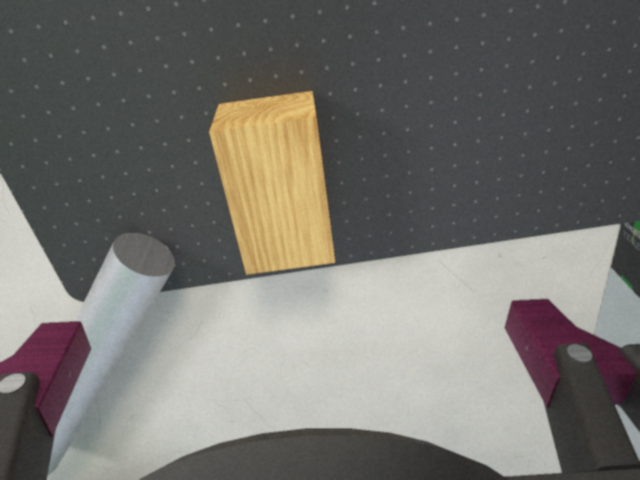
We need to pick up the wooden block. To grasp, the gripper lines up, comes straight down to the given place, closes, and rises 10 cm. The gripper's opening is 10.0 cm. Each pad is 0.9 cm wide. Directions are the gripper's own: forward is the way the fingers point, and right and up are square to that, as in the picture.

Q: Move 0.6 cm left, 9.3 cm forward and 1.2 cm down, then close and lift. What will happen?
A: It's held firmly, and lifts cleanly.
